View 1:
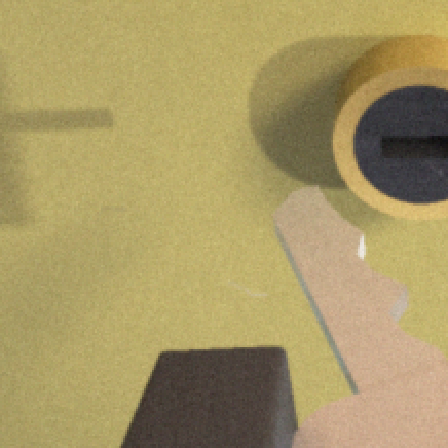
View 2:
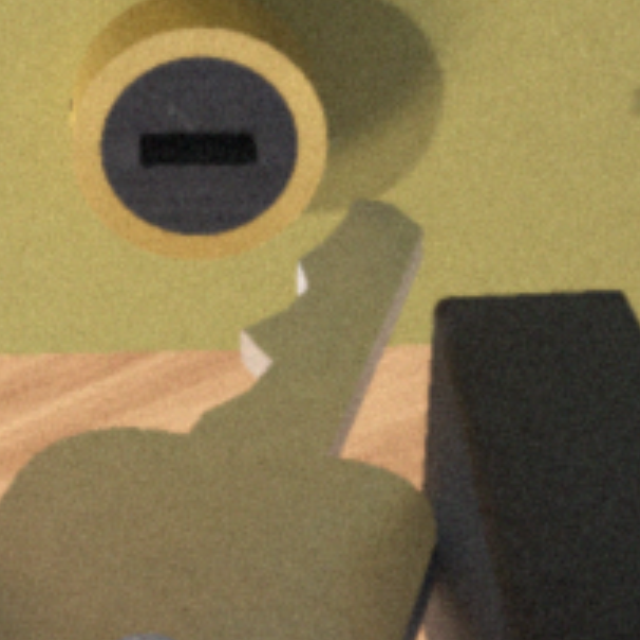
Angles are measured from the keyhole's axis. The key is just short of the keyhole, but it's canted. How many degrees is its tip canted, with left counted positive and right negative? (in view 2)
-19°
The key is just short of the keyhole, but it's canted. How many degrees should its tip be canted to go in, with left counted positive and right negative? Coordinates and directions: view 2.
+19°
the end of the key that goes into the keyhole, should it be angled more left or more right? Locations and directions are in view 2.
left
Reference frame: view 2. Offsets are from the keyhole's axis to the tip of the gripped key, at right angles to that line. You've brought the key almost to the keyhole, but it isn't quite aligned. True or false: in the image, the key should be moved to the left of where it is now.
True
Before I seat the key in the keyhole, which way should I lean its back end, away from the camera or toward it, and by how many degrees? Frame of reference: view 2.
Away from the camera, by 4 degrees.
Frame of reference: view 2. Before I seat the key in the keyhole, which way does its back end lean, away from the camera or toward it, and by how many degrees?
Toward the camera, by 4 degrees.
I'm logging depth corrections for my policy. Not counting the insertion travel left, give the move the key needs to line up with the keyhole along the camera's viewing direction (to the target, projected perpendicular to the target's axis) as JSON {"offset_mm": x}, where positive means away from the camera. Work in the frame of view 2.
{"offset_mm": -2.2}
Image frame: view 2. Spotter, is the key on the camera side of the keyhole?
No
